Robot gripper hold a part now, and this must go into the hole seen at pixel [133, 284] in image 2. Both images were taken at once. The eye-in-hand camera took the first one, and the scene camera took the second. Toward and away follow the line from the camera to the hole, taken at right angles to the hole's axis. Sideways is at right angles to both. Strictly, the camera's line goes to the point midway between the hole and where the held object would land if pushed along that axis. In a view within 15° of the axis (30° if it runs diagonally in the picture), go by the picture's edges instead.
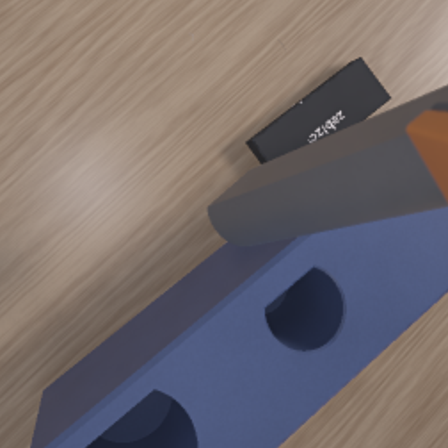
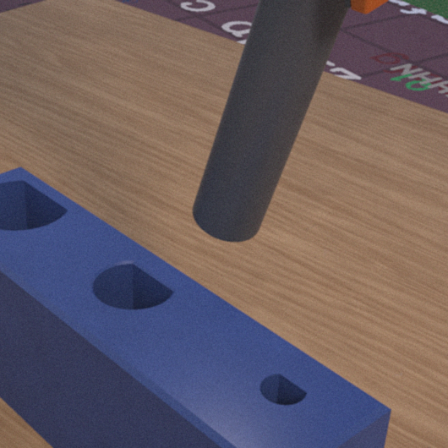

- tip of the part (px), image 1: [242, 206]
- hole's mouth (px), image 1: [305, 308]
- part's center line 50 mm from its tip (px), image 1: [393, 156]
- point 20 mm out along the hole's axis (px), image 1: [339, 327]
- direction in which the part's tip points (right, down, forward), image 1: [-0.38, 0.31, 0.87]
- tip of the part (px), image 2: [226, 216]
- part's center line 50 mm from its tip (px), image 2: [283, 58]
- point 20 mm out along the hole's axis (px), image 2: [132, 214]
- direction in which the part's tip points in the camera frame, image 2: [-0.22, 0.67, 0.71]
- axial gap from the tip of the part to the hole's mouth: 8.3 mm
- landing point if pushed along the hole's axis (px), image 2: [225, 243]
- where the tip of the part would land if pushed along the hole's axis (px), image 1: [233, 205]
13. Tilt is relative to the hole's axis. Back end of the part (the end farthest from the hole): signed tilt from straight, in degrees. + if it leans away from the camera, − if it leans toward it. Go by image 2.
-13°
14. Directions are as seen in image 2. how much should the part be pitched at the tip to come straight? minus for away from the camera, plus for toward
+13°
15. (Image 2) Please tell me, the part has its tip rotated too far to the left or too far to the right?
Too far to the left.
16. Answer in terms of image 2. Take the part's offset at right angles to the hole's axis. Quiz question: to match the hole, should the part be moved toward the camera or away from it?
Toward it
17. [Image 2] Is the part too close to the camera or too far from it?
Too far
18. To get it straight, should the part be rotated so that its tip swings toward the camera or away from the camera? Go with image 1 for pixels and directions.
Away from the camera
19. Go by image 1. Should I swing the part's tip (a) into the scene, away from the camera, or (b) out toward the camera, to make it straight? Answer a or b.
a
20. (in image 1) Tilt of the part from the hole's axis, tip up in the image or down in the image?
down
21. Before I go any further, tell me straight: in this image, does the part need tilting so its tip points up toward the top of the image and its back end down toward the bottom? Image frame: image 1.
Yes
